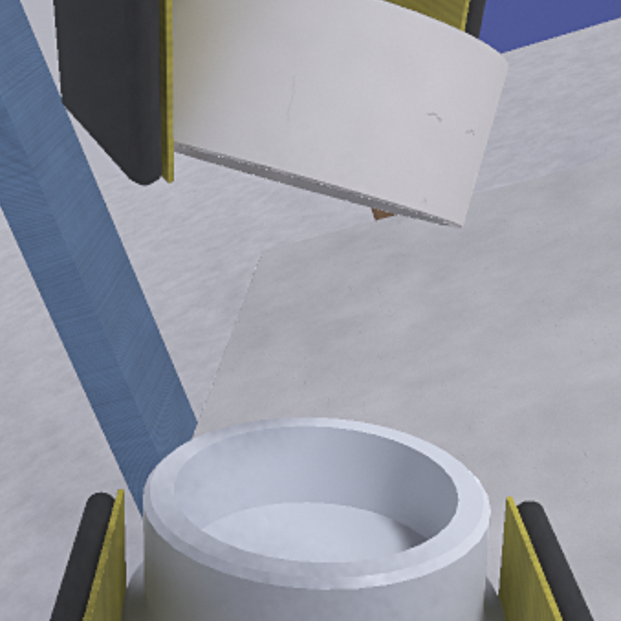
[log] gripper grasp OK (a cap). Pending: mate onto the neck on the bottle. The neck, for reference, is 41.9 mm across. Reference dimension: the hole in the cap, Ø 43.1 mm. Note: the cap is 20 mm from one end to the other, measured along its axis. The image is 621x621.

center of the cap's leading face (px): [284, 179]
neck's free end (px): [315, 485]
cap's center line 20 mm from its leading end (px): [327, 27]
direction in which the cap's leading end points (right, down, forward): [-0.27, 0.96, 0.03]
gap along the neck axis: 35 mm
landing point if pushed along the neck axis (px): [279, 433]
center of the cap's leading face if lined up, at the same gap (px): [322, 207]

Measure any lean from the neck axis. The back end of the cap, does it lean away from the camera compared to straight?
Yes

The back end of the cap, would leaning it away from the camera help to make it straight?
No

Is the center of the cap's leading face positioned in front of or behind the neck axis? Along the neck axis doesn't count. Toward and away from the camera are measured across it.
behind

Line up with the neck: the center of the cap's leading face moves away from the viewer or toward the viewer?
toward

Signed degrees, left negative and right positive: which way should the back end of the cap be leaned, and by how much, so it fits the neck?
-14°

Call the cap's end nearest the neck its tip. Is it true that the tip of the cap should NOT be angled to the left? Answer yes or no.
yes
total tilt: 20°
